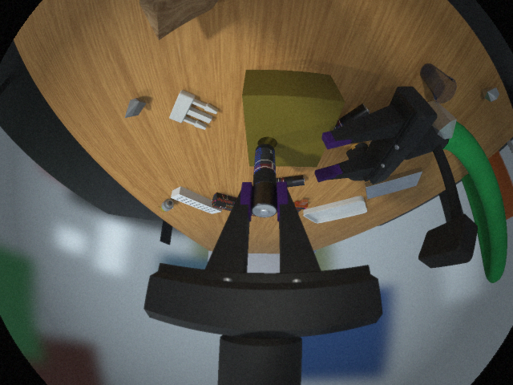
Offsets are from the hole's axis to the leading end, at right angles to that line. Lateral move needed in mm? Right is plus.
2.3 mm
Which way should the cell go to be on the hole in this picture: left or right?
right
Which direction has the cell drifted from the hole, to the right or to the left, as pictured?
It has drifted to the left.
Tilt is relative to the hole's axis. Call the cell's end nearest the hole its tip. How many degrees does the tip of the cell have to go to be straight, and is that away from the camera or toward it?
13°, toward the camera
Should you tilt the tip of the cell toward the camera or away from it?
toward
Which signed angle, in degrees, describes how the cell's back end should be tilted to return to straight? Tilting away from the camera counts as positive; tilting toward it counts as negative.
+13°
